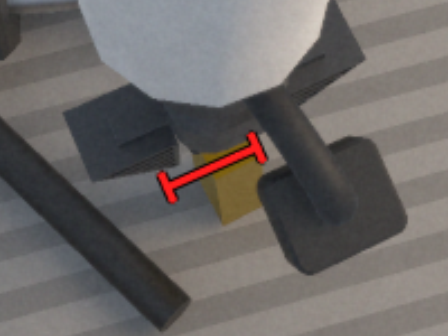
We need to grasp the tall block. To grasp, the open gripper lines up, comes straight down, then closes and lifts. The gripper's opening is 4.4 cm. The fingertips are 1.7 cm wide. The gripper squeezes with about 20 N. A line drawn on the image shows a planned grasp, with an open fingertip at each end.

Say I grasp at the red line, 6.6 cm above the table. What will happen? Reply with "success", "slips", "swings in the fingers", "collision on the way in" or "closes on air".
success
